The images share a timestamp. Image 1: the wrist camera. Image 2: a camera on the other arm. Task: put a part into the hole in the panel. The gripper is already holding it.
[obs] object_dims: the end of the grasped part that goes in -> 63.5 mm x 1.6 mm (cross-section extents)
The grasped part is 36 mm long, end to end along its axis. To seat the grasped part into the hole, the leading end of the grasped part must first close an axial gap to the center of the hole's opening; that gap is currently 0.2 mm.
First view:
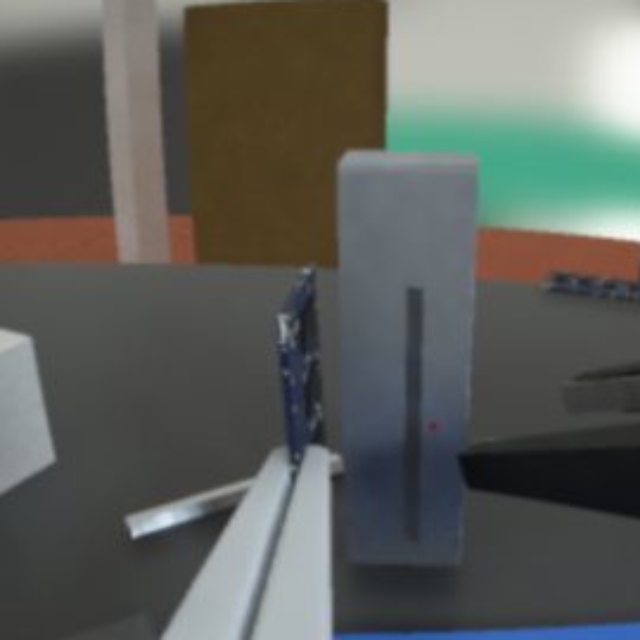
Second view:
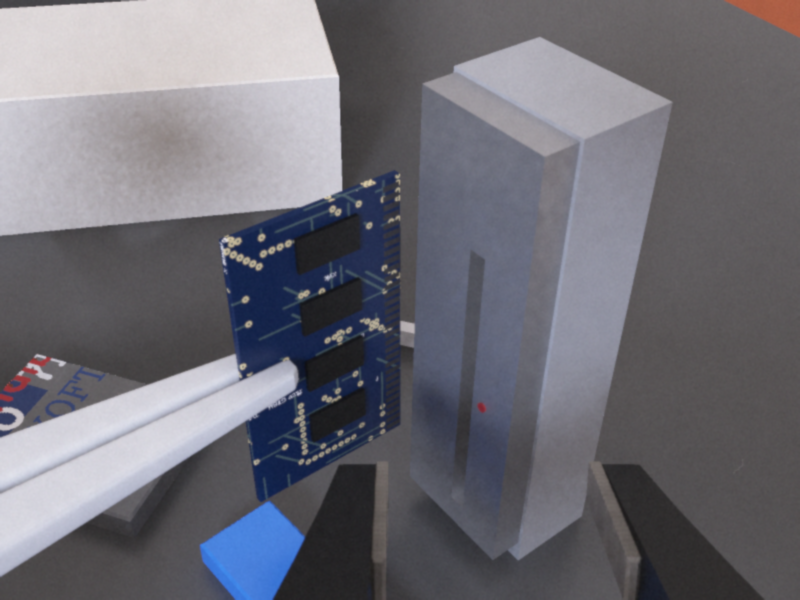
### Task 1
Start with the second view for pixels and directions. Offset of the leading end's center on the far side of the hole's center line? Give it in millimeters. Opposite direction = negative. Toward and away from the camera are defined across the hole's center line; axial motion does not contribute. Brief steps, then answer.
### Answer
The second view: leading end at (398, 310), hole at (466, 392)
The first view: leading end at (319, 398), hole at (412, 425)
Let g be the gap along the axis, d the offset away from the second view's camera, and s the offset downward in the second view
s ≈ -20.3 mm
In the second view it looks 3.7 mm out along the axis: 0.87 g + 0.49 d + 0.03 s = 3.7
In the first view it looks -21.3 mm across the axis (right is positive): -0.61 d + 0.79 s = -21.3
Solving: g = 0.1 mm, d = 8.6 mm
=> 8.6
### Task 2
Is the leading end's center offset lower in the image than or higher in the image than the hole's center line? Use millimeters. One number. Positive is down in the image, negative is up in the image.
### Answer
-20.3
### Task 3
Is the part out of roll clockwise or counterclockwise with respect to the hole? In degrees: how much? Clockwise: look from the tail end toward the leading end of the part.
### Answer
Counterclockwise, 2°
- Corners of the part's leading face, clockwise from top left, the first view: (307, 267), (315, 267), (331, 512), (325, 512)
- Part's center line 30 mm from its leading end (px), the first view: (299, 464)
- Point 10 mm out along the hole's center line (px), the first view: (411, 446)
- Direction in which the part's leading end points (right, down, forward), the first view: [0.00, -0.48, 0.88]
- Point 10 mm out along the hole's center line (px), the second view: (425, 415)
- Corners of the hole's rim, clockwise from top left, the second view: (470, 249), (485, 259), (462, 507), (451, 496)
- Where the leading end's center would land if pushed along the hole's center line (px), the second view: (399, 309)
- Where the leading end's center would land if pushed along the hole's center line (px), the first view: (319, 398)
